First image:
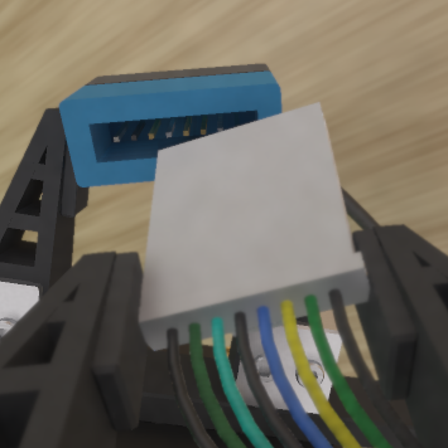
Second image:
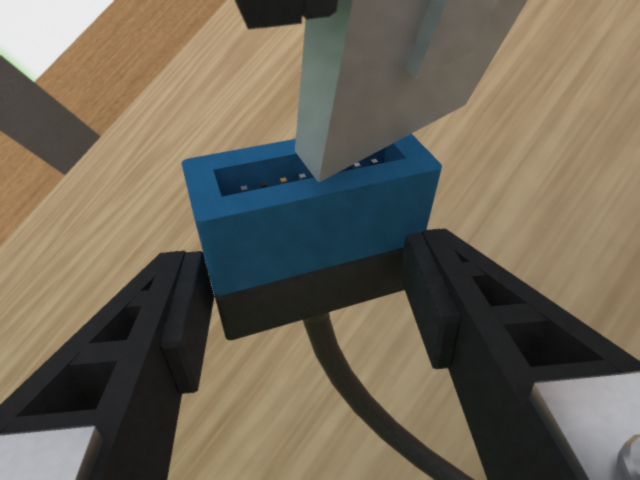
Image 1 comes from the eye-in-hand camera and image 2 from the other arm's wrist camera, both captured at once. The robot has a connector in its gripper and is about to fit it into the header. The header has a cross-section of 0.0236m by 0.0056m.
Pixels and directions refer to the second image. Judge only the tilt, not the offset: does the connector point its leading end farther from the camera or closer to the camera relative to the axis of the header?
Farther

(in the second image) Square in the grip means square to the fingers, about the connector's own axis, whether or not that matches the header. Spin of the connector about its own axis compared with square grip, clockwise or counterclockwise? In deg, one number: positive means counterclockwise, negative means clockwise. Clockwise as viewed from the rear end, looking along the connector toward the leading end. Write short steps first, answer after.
Across its leading end, its midline runs from [371, 114] to [396, 142]
Square in the fingers, that would run from [376, 112] to [391, 144]
So it's rolled about 16° counterclockwise
=> 16

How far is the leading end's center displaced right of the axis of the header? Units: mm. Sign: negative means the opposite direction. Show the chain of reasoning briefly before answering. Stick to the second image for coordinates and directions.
Leading end at [383, 128], header at [311, 163]
Gap along the axis ≈ 3.4 mm
Pushed straight in, it lands at [380, 151]
Its miss has a component of 68.4 px right
Scale that way ≈ 7.89 px/mm
Offset = 68.4 / 7.89 = 8.7 mm
=> 8.7

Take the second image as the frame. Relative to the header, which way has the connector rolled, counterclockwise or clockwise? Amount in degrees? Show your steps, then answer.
Across its leading end, its midline runs from [371, 114] to [396, 142]
Matched to the header, that would run from [376, 112] to [391, 144]
So it's rolled about 15° counterclockwise
=> Counterclockwise, 15 deg

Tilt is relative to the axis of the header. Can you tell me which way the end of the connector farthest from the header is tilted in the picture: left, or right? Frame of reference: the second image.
Right

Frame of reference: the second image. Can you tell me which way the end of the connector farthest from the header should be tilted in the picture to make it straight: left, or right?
Left

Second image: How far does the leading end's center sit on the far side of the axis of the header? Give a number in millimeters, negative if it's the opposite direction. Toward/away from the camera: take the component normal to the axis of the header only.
3.5

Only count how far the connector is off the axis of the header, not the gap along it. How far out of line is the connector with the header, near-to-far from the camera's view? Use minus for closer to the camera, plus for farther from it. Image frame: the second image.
+3.5 mm
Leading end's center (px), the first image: [242, 139]
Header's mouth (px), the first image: [176, 136]
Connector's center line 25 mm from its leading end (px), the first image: [249, 280]
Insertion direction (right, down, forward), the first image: [-0.08, -0.43, 0.90]
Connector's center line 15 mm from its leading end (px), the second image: [422, 24]
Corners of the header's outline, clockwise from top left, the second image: [213, 169], [387, 136], [406, 158], [221, 196]
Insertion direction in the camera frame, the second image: [-0.01, 0.71, 0.70]
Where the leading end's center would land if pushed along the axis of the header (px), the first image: [242, 134]
